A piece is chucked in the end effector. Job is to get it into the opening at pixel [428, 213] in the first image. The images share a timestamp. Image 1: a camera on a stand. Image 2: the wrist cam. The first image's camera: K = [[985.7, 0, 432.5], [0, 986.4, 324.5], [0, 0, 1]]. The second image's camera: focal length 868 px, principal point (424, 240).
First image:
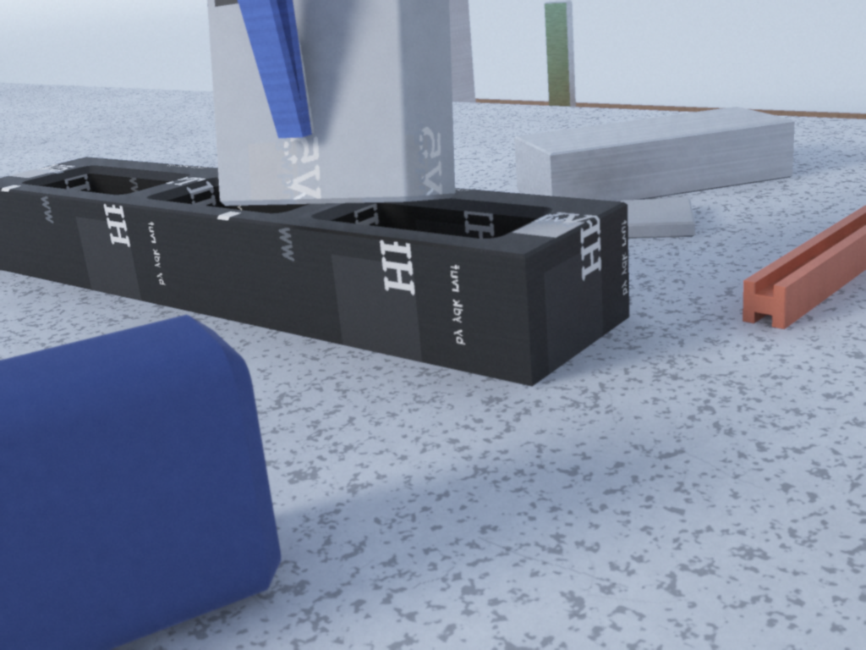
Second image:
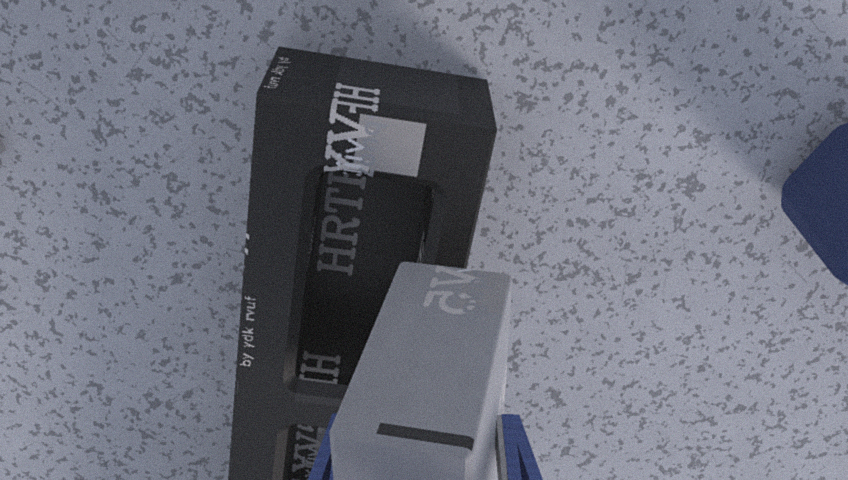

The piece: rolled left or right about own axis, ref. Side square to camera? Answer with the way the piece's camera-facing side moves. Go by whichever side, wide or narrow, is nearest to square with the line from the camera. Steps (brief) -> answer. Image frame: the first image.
Across its leading end, its midline runs from (252, 203) to (430, 199)
Square to the camera, that would run from (228, 205) to (442, 197)
So it's rolled about 34° left
=> left
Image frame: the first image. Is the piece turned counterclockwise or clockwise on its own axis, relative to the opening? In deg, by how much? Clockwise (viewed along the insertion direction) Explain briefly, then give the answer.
Across its leading end, its midline runs from (252, 203) to (430, 199)
Matched to the opening, that would run from (263, 203) to (419, 200)
So it's rolled about 9° counterclockwise
=> counterclockwise, 9°
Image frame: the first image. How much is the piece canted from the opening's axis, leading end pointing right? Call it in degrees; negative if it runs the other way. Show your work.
Leading end at (336, 201)
30 mm back along its center line: (328, 45)
If it were straight, that would be at (316, 45)
The difference has a component of 10.4 px right
At about 5.25 px/mm, that's 10.4 / 5.25 = 2.0 mm
Its back end leans asin(2.0 / 30) = 4° that way, so its leading end points left
=> -4
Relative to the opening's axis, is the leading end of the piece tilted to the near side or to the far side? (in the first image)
near side
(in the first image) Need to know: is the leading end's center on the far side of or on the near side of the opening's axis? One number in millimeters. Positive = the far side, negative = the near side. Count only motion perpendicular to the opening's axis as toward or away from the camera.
-8.5
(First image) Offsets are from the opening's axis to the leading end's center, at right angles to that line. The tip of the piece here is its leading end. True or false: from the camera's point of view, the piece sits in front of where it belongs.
True
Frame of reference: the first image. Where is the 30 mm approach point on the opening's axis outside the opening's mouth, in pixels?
(415, 66)
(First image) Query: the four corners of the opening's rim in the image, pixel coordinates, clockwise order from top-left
(316, 216), (377, 193), (546, 209), (491, 236)
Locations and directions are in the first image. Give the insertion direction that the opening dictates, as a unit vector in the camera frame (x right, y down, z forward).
[0.09, 0.93, 0.35]
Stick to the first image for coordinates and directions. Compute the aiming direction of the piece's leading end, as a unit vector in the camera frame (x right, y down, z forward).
[0.03, 0.99, 0.15]
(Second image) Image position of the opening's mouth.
(360, 294)
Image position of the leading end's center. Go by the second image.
(454, 365)
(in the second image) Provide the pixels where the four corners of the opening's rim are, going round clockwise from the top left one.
(317, 174), (436, 192), (396, 398), (292, 385)
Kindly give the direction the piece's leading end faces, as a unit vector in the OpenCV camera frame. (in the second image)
[0.21, -0.53, 0.82]
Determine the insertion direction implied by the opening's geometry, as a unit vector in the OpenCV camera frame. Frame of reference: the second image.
[0.00, -0.50, 0.87]
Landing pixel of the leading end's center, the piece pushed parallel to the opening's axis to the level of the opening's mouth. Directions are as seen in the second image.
(452, 344)
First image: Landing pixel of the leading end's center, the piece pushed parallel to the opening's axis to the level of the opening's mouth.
(340, 232)
